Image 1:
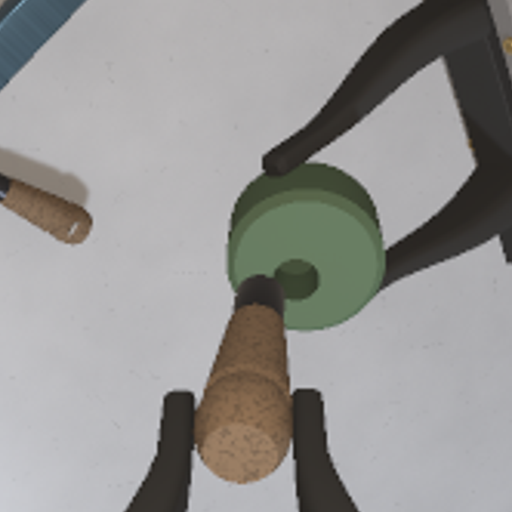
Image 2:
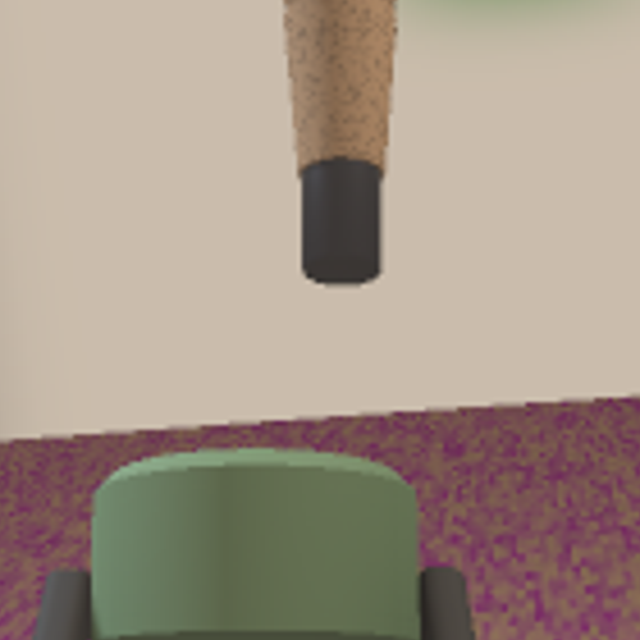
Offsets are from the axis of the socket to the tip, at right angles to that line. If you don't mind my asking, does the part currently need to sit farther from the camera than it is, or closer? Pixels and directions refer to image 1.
farther
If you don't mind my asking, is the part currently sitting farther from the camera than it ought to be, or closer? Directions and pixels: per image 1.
closer
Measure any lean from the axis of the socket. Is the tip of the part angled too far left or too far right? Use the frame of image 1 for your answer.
Too far right
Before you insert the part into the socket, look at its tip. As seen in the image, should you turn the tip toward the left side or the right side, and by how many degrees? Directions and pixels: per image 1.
The left side, 2 degrees
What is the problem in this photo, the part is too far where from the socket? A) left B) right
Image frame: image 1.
A
